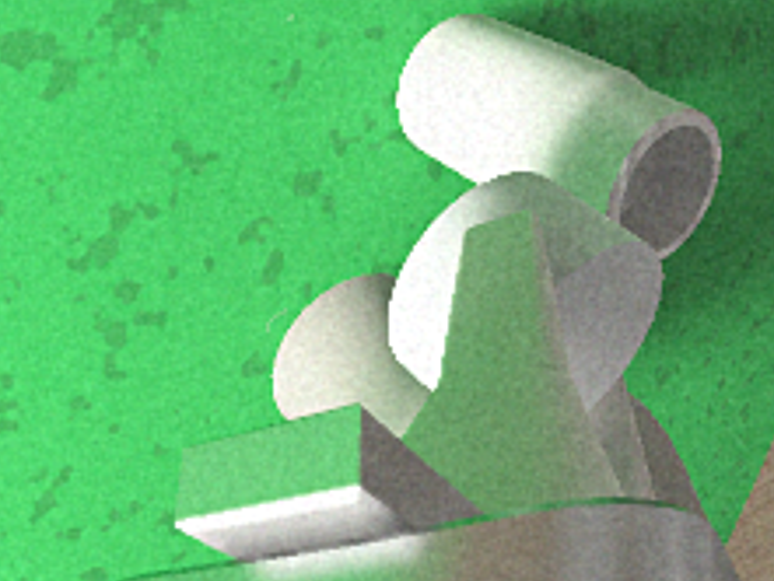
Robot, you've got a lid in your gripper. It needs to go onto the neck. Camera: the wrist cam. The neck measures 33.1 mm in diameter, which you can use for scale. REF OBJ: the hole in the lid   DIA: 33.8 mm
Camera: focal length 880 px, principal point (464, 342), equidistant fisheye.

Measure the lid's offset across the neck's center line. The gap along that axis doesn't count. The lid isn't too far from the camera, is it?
No, it isn't.

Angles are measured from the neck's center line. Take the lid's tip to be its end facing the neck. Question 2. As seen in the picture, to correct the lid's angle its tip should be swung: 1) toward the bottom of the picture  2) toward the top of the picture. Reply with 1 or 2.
1

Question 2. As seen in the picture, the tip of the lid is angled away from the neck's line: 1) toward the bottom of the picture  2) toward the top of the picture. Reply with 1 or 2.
2

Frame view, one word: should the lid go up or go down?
up

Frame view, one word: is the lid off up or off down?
down

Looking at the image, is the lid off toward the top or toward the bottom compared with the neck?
It's off toward the bottom of the image.

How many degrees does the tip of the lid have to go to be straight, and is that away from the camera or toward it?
7°, away from the camera

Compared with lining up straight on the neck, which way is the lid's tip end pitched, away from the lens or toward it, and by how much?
Toward the lens, 7°

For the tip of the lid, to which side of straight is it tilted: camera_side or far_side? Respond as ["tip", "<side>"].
["tip", "camera_side"]
